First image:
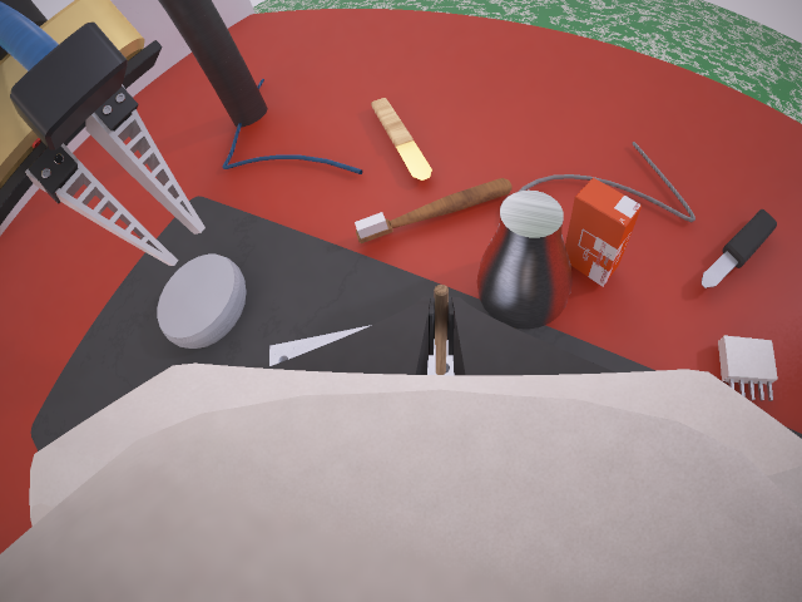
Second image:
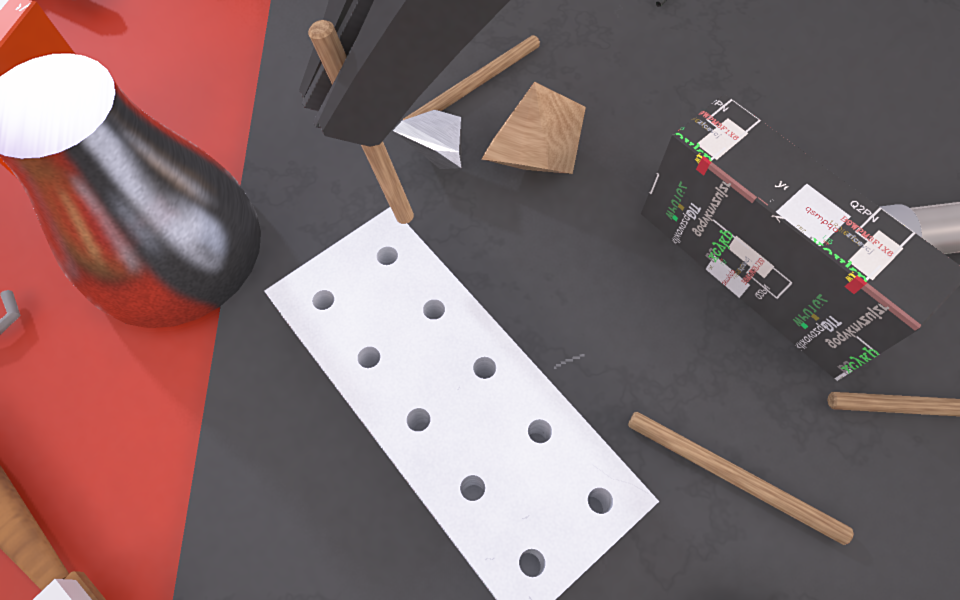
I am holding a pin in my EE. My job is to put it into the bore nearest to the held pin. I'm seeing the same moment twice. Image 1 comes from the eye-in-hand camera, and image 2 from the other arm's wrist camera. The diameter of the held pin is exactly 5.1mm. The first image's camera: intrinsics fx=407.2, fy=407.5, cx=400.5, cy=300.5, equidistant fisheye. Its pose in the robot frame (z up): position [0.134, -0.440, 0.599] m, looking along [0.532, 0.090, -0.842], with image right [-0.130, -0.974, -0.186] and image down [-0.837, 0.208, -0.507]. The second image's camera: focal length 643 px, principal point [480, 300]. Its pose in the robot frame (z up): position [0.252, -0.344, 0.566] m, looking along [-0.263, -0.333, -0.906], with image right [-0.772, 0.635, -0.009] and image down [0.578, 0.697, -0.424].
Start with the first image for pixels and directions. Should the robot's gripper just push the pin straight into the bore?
Not yet. Tilt the pin's upper end 7° left and 5° to the near side, pivoting on its tip. Move the pin 2.1 mm right and 7.7 mm to the far side. Then push it straight in.
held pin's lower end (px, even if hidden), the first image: [440, 371]
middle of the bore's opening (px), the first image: [443, 367]
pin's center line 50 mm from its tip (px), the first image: [441, 313]
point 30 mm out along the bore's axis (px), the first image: [437, 344]
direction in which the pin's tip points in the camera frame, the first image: [0.08, 0.60, 0.80]
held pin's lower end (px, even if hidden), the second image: [405, 217]
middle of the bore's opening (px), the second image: [387, 255]
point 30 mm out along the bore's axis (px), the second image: [371, 199]
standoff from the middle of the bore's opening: 15.3 mm
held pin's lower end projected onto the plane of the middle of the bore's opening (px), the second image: [411, 244]
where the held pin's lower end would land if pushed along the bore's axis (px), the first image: [443, 382]
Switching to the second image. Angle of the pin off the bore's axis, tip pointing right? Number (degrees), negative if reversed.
7
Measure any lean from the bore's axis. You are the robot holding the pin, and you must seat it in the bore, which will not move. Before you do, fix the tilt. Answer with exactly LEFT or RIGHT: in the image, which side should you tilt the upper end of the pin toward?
RIGHT
